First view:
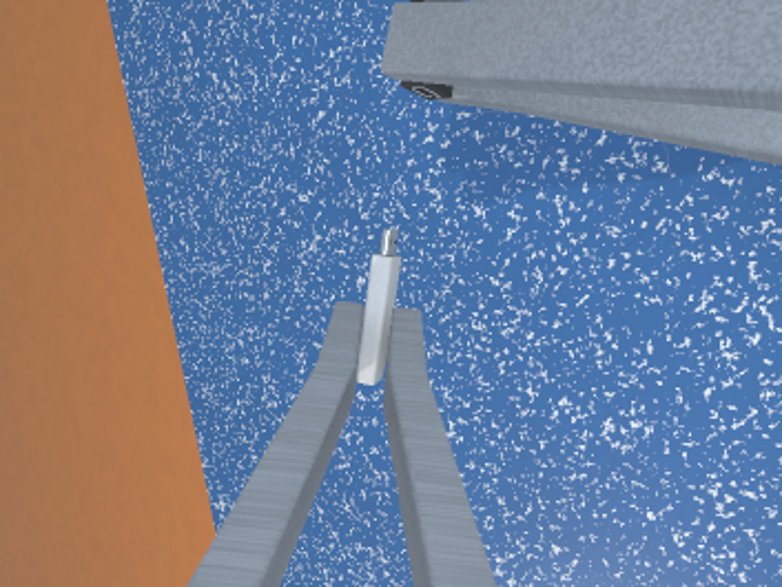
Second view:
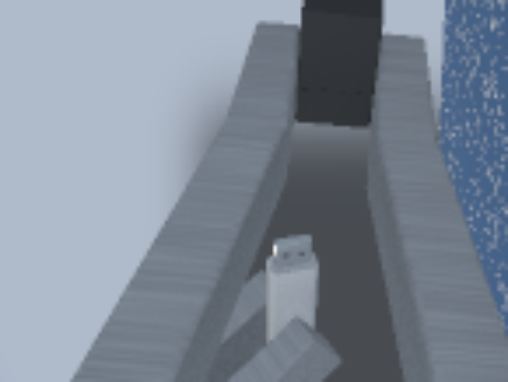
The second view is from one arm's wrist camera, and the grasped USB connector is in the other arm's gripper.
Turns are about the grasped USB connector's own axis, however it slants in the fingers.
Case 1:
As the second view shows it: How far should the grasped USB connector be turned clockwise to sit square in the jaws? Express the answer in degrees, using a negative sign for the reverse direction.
-17
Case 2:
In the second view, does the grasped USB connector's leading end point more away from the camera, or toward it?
toward
